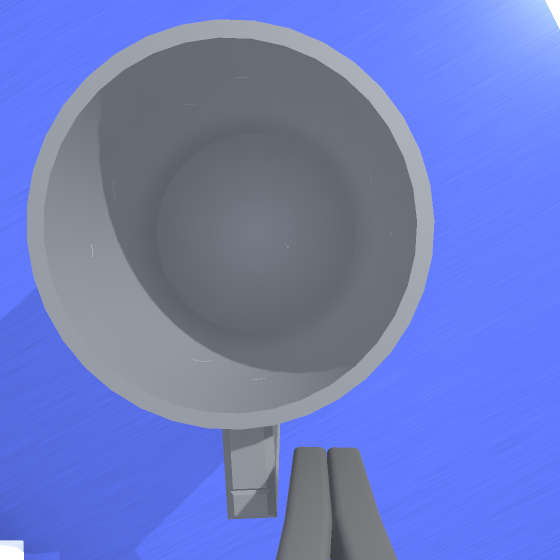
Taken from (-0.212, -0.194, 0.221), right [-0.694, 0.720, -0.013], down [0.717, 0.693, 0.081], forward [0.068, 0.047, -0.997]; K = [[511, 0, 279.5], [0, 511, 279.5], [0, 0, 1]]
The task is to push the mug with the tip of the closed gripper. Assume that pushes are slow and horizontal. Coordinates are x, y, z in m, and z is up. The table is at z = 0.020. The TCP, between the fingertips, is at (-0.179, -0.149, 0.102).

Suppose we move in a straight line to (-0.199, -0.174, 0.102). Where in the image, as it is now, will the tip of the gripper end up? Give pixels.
(309, 339)

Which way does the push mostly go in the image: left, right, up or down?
up

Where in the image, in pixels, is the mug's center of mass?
(250, 252)

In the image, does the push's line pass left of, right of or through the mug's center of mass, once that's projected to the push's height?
Right of it

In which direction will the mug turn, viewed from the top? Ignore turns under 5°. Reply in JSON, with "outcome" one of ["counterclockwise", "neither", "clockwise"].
{"outcome": "counterclockwise"}

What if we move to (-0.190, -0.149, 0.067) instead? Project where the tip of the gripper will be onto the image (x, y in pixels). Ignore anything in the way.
(341, 395)

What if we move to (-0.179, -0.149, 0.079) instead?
(319, 436)

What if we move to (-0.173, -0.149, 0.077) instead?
(304, 447)

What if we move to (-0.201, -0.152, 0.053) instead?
(352, 352)
